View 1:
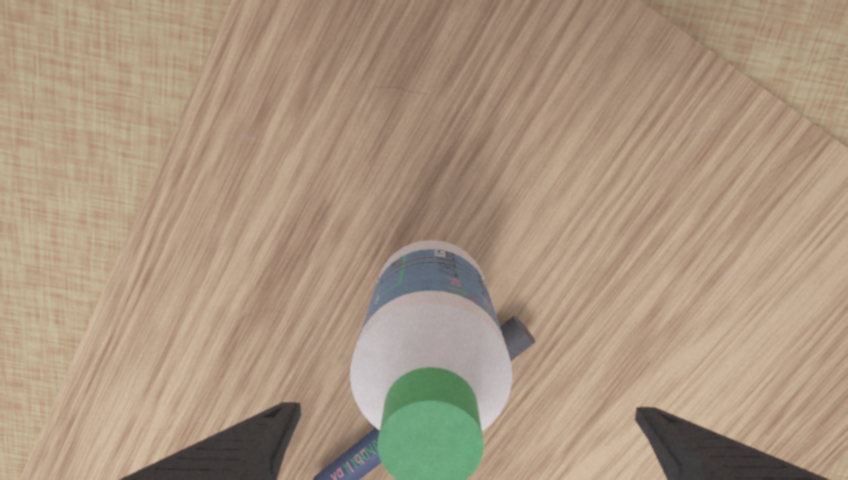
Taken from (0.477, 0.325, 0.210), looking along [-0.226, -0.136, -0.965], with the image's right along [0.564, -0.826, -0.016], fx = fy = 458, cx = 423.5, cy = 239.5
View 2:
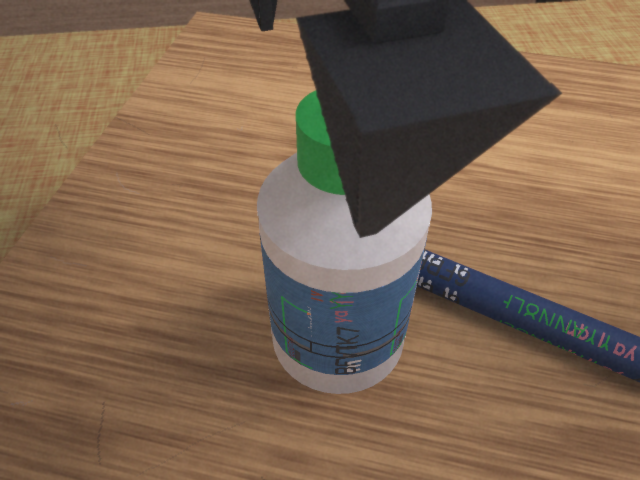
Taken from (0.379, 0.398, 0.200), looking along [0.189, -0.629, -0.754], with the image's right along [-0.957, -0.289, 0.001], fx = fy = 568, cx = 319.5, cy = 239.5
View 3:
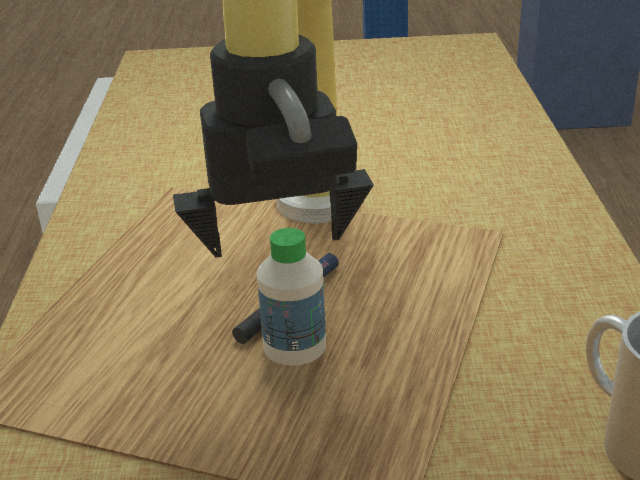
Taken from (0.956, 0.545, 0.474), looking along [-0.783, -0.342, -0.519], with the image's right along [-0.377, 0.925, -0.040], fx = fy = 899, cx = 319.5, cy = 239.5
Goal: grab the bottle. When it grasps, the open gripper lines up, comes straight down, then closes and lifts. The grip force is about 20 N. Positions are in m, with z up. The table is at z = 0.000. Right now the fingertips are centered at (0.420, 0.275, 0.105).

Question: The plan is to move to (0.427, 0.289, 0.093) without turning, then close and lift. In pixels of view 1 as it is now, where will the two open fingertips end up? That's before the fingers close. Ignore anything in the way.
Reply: (281, 341) and (592, 344)

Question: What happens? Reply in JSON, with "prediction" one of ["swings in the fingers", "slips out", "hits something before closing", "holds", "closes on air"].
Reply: {"prediction": "closes on air"}

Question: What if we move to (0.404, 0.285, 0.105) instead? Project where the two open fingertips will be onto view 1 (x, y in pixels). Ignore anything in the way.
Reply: (239, 433) and (566, 437)

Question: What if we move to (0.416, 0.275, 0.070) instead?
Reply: (322, 354) and (580, 357)

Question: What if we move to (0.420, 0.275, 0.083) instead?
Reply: (321, 364) and (603, 367)

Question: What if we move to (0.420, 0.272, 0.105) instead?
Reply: (311, 414) and (643, 418)

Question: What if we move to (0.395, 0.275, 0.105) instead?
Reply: (256, 472) and (574, 477)

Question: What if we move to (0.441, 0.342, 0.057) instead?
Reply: (198, 177) and (459, 179)

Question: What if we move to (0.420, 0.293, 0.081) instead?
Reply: (273, 332) and (557, 335)
